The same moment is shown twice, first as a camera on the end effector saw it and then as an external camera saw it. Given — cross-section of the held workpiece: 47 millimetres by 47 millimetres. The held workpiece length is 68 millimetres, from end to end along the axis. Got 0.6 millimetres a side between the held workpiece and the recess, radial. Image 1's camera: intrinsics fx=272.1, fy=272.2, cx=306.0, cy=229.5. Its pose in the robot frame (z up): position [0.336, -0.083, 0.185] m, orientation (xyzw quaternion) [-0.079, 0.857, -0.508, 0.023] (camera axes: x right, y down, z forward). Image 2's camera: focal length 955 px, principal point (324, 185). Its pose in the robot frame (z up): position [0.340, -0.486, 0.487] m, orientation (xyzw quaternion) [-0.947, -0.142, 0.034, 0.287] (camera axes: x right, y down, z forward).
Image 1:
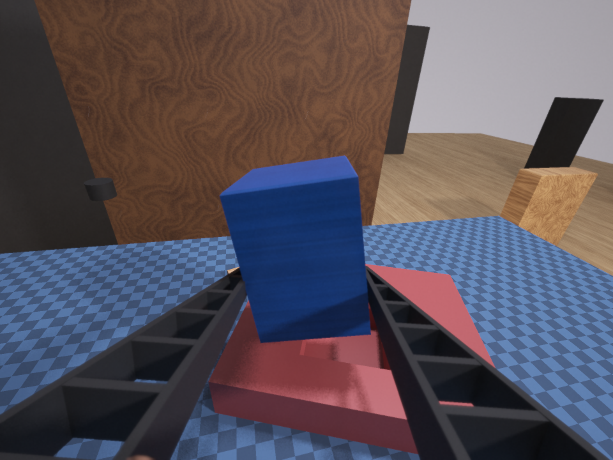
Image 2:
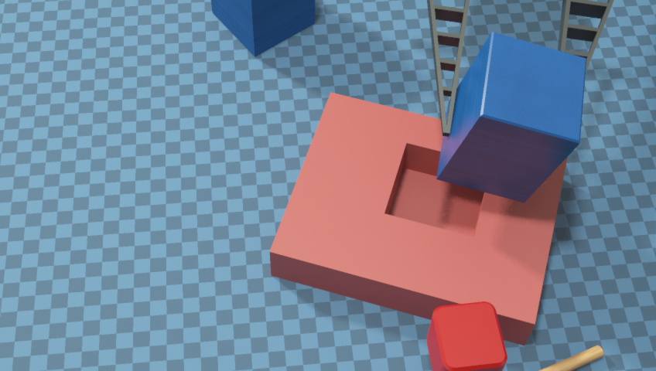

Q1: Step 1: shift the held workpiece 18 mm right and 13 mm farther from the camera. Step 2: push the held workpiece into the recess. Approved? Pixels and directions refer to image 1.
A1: Not yet. Swing the held workpiece's rear end 12° right and 5° closer to the camera, pivoting on its bottom. Roll it 6° clockwise, as seen from its rear end. Then make that move, and slide it straight in.
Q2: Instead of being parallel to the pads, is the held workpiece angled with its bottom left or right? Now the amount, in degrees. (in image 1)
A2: 11° right
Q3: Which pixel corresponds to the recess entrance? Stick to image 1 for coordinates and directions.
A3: (348, 325)
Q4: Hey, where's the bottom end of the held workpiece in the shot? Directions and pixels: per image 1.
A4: (316, 305)
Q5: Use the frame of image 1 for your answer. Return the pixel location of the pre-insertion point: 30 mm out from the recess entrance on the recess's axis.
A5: (354, 285)
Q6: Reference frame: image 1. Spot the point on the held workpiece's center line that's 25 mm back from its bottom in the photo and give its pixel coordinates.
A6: (308, 261)
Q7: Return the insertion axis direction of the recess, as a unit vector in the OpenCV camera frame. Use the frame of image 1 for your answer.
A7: [-0.04, 0.87, 0.48]
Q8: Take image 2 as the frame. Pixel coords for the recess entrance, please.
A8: (439, 188)
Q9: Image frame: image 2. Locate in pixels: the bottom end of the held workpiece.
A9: (485, 152)
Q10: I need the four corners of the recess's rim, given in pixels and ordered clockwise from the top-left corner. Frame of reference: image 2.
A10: (406, 142), (492, 164), (474, 237), (384, 213)
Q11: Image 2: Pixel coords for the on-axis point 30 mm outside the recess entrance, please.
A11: (446, 156)
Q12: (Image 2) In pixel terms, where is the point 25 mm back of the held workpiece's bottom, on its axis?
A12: (502, 129)
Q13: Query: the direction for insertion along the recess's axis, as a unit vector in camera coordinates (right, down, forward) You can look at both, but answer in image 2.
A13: [-0.02, 0.55, 0.83]
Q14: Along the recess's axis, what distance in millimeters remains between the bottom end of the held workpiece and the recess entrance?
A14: 24 mm
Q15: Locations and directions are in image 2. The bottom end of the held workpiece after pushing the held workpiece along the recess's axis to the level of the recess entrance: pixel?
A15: (478, 178)
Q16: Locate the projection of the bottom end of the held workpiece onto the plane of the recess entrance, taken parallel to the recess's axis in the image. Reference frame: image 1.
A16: (313, 338)
